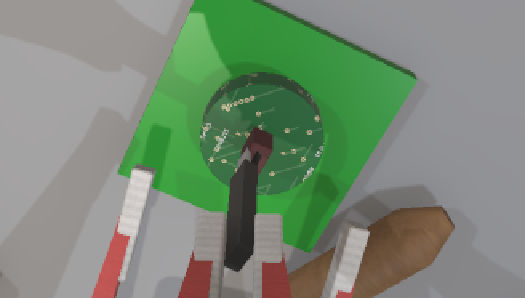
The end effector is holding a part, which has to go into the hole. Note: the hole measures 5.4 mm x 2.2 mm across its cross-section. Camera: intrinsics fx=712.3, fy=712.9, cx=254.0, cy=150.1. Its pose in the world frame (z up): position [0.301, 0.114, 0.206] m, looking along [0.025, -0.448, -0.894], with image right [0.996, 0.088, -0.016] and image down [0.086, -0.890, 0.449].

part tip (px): (245, 155)
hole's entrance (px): (256, 160)
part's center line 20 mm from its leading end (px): (243, 190)
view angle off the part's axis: 27°
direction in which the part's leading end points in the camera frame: [0.02, -0.45, 0.89]
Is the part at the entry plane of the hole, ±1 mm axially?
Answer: yes
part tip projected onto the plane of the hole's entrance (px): (245, 155)
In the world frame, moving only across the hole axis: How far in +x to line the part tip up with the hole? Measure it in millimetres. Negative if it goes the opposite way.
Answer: 3
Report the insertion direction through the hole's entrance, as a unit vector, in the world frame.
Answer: [0.00, 0.00, -1.00]
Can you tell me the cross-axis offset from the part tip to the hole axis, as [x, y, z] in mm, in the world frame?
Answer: [3.2, -1.2, 0.0]
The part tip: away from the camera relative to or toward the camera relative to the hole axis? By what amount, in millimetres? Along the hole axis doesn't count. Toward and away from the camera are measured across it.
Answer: toward, 1 mm
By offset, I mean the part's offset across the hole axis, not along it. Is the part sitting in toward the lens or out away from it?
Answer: in
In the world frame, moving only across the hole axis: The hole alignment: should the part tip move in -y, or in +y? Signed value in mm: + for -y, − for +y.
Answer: 1
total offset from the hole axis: 3 mm
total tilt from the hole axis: 0°
